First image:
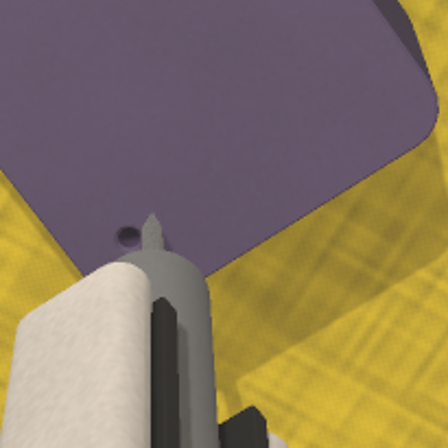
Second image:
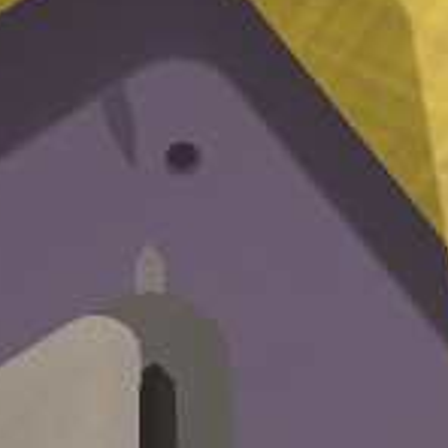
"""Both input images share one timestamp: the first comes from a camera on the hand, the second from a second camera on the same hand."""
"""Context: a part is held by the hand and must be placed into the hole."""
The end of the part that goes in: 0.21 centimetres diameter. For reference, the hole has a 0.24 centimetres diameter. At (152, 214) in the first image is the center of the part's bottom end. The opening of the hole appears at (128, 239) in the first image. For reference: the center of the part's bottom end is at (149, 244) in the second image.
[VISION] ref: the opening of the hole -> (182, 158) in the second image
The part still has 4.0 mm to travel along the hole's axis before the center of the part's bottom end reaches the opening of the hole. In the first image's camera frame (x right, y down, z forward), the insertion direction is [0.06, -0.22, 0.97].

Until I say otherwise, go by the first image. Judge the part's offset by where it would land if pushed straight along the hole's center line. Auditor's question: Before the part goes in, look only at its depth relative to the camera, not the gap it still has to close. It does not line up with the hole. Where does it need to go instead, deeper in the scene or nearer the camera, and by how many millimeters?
Deeper in the scene, 5.3 mm
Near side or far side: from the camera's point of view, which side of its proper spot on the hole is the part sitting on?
Near side
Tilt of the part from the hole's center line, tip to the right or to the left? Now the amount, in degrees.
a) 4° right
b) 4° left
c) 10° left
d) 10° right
b
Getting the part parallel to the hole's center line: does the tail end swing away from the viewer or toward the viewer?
Toward
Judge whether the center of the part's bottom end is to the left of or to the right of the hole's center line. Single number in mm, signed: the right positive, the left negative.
2.0
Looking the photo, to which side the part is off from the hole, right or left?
Right
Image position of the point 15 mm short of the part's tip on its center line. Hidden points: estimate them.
(151, 296)
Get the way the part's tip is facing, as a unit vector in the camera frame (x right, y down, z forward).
[0.00, -0.30, 0.95]
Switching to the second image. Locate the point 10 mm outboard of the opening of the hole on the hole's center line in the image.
(192, 234)
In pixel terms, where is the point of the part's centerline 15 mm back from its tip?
(149, 357)
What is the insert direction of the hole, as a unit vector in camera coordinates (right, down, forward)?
[-0.06, -0.38, 0.92]
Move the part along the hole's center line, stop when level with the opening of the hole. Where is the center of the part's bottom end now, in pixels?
(146, 214)
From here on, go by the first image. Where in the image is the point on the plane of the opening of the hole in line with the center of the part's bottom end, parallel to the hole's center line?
(154, 197)
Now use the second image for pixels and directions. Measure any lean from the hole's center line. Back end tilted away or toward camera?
toward
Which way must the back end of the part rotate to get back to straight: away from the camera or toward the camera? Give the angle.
Away from the camera, 5°
